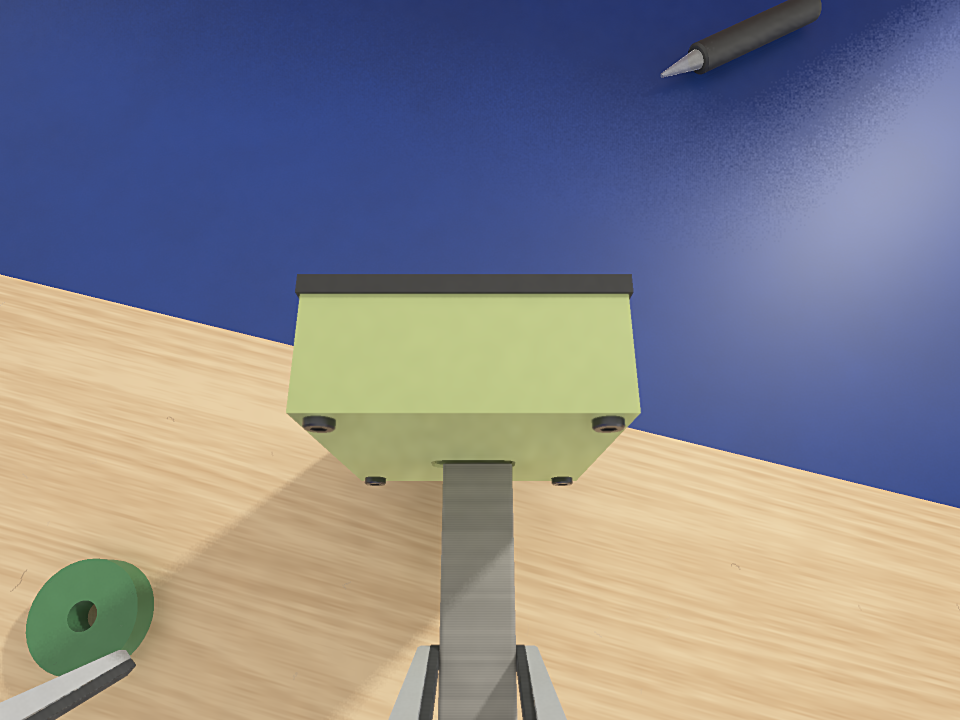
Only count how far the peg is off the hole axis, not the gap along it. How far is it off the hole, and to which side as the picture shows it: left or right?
1.2 mm to the right
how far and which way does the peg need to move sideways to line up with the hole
1.2 mm left
